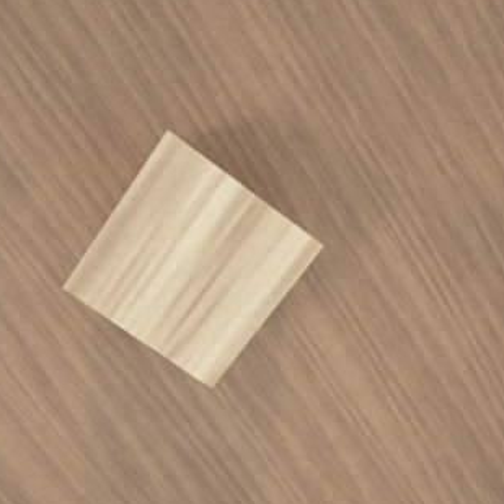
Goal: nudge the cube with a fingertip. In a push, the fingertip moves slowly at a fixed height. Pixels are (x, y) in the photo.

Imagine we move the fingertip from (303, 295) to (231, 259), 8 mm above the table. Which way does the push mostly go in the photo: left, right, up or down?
left

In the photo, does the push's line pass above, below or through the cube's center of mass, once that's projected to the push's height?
Through it

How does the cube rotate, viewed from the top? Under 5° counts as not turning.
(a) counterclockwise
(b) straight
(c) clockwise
b
